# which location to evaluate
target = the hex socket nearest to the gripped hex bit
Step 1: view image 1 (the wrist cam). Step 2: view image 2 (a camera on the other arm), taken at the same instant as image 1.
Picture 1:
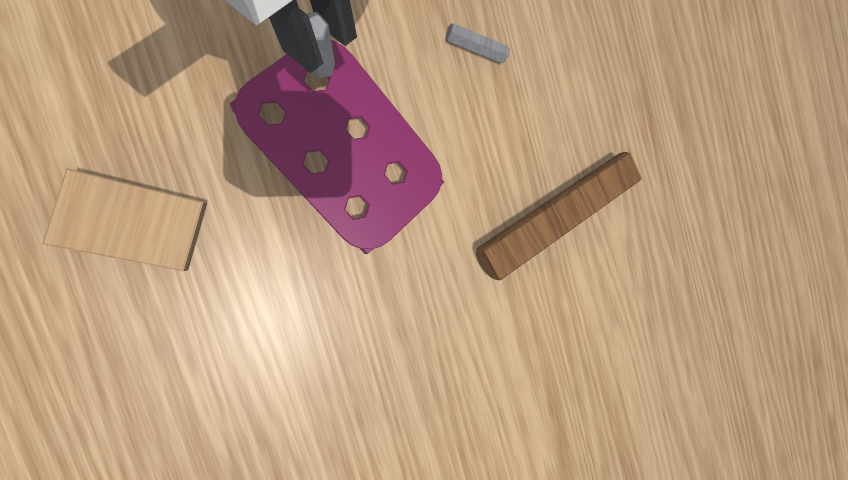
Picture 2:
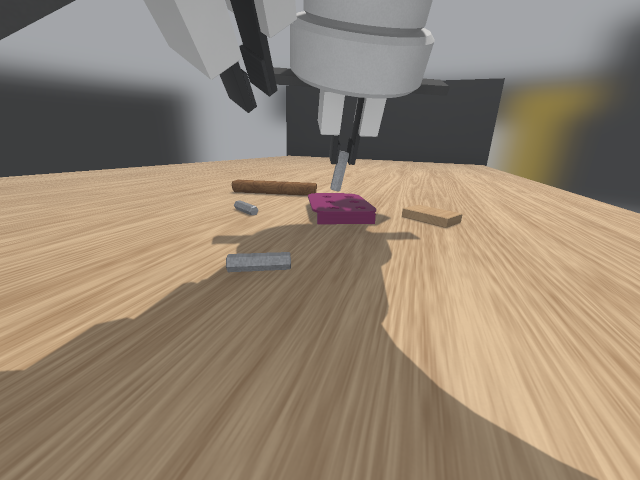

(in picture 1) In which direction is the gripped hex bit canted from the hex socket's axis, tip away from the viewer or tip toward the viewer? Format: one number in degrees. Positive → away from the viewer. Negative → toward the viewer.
6
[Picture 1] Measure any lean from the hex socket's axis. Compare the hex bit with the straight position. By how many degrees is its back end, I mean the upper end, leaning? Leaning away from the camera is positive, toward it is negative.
-6°
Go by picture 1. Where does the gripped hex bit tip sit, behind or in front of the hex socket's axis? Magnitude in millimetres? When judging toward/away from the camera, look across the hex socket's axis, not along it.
1.1 mm in front
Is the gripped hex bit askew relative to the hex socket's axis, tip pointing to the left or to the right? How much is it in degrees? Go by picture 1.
9° right
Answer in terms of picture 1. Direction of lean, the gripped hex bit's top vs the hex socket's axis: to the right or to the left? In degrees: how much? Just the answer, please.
9° left
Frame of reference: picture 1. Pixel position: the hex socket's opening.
(316, 78)
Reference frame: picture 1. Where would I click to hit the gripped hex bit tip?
(322, 66)
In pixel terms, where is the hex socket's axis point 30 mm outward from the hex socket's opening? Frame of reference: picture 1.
(323, 42)
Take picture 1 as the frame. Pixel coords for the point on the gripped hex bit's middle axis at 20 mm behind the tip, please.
(317, 43)
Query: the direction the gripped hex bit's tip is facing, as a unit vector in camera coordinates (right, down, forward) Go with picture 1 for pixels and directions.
[-0.16, -0.06, 0.98]
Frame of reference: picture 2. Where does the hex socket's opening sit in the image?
(334, 207)
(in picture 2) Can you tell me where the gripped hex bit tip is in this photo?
(335, 190)
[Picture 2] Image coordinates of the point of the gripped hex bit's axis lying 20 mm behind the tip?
(340, 166)
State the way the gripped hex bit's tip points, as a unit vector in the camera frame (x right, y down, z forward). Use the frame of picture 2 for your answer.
[-0.22, 0.92, 0.34]
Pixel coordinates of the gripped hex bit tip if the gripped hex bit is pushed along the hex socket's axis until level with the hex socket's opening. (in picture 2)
(334, 207)
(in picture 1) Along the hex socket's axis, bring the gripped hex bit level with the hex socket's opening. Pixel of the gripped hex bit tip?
(319, 82)
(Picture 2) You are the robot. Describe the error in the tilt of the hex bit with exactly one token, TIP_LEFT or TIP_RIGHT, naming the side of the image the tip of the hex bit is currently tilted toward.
TIP_LEFT
